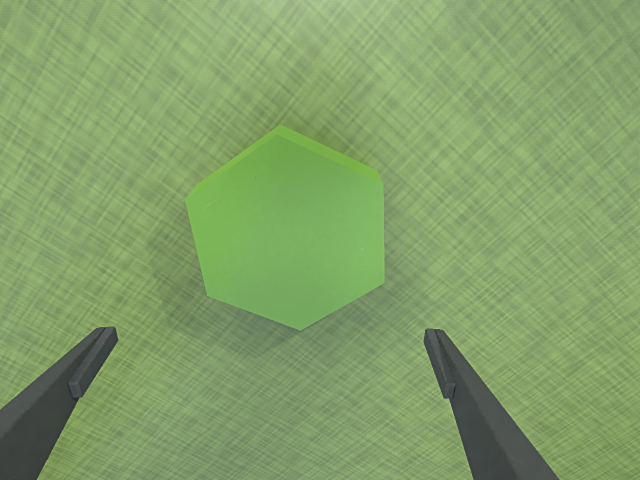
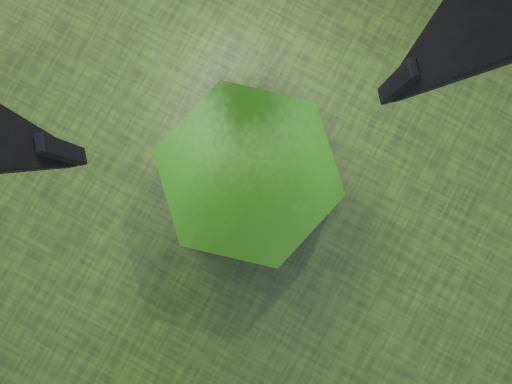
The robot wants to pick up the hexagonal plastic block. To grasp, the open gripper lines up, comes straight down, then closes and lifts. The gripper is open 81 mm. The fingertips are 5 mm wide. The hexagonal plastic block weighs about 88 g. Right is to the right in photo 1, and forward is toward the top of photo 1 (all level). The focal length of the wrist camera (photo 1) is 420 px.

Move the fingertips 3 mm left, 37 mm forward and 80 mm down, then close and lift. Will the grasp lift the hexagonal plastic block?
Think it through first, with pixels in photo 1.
Open fingertips: [174, 128] and [378, 132]
Their height above the table: 4 mm
Way in: clear.
The fingers overlap it by 15 mm from their tips.
They only catch its edge, so the first finger pushes it aside.
Answer: No.
